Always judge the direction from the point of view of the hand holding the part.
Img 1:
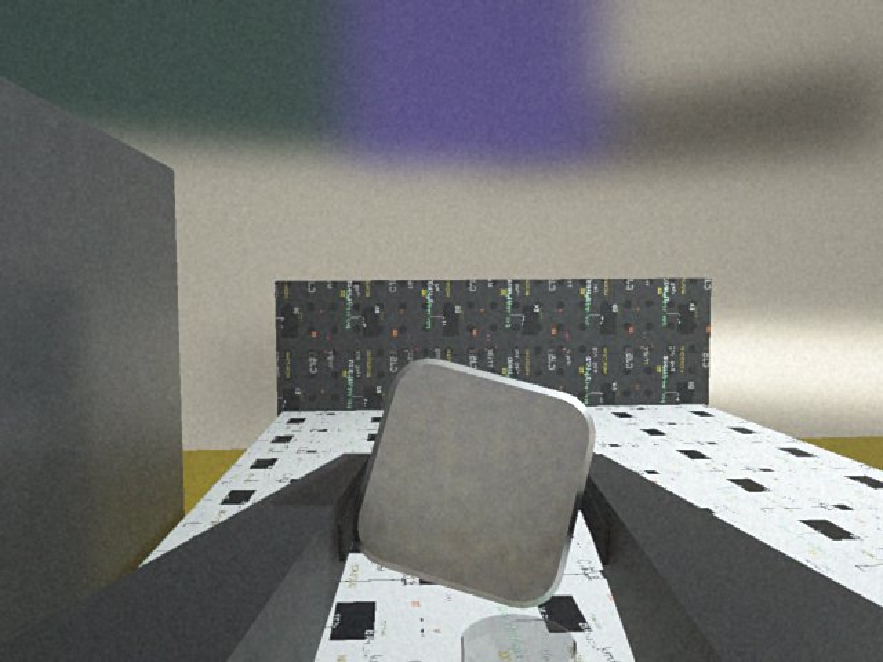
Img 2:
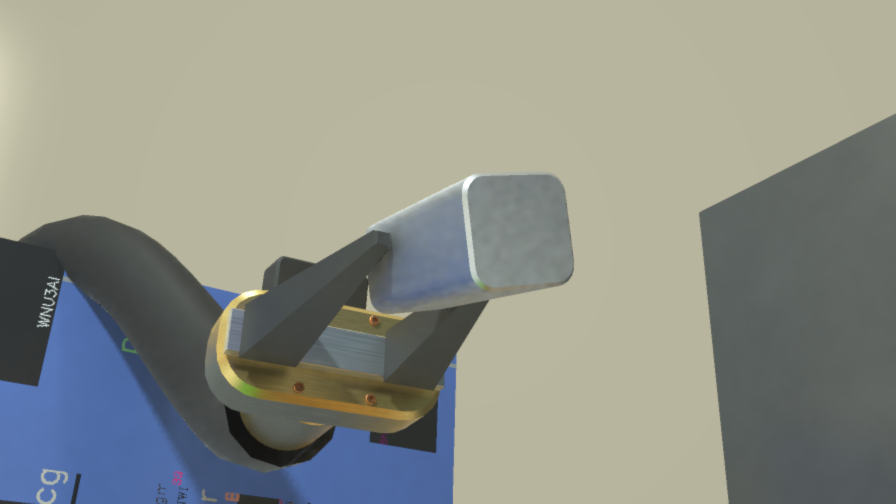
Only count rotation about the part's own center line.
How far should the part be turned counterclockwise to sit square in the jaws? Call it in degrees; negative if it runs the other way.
16
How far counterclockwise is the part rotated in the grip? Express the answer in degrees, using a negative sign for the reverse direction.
-16
